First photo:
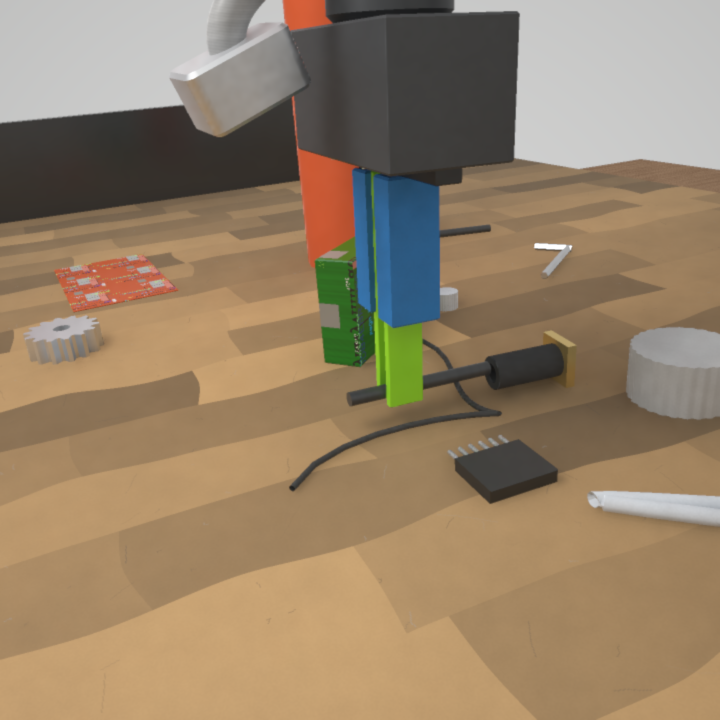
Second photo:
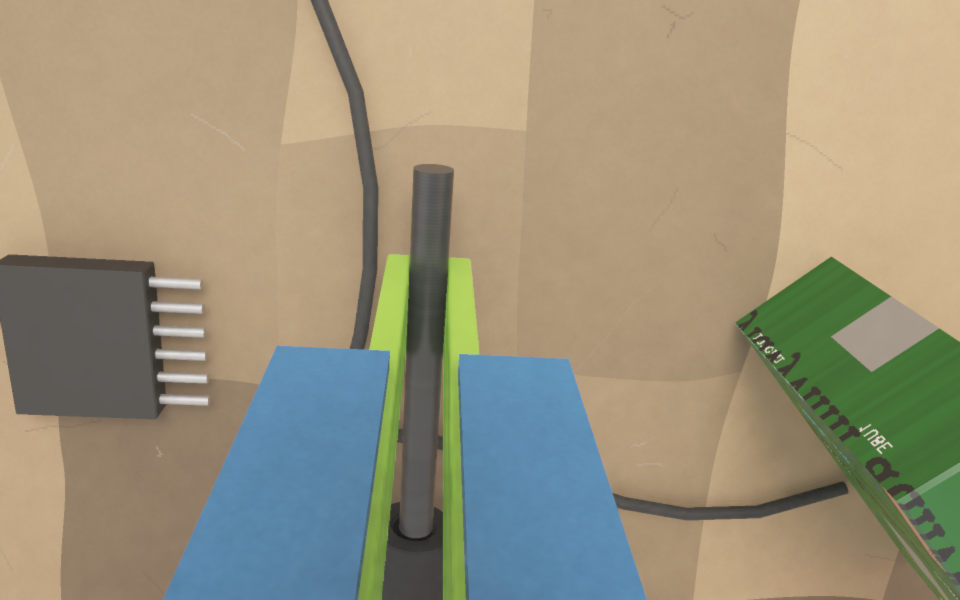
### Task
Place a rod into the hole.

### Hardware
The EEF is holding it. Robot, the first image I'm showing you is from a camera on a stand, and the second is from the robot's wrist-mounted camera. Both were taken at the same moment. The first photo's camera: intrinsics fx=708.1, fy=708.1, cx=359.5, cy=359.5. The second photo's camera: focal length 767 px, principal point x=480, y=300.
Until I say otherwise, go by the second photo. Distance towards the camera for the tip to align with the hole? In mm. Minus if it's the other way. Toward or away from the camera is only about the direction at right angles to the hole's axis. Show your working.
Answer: The second photo: tip at x=415, y=526, hole at x=413, y=525
The first photo: tip at x=487, y=367, hole at x=491, y=373
Let g be the gap along the axis, d the offset away from the second photo's camera, and s the offset to the right in the second photo
s ≈ 0.5 mm
In the second photo it looks -0.2 mm out along the axis: 0.79 g + 0.61 d = -0.2
In the first photo it looks -3.0 mm across the axis (down is positive): 0.85 d - 0.52 s = -3.0
Solving: g = 2.2 mm, d = -3.2 mm
Final answer: -3.2
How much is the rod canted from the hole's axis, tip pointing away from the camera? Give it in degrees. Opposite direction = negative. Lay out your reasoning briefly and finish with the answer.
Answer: If it were straight, the rod would be seen about 52° from end-on
It's seen about 50° from end-on
Its rear end leans 52 - 50 = 2° towards the camera, so its tip points away from the camera
Final answer: +2
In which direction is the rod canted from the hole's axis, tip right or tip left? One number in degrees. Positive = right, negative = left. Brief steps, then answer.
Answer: Tip at x=415, y=526
50 mm back along its center line: x=427, y=302
If it were straight, that would be at x=449, y=301
The difference has a component of 22.2 px left
At about 5.56 px/mm, that's 22.2 / 5.56 = 4.0 mm
Its rear end leans asin(4.0 / 50) = 5° that way, so its tip points right
Final answer: +5
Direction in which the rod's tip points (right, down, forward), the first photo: [0.92, -0.19, 0.34]
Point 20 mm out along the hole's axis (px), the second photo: x=426, y=443
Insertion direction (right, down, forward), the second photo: [-0.15, 0.92, 0.36]
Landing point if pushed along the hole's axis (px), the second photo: x=414, y=535
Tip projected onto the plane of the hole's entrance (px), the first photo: x=491, y=367
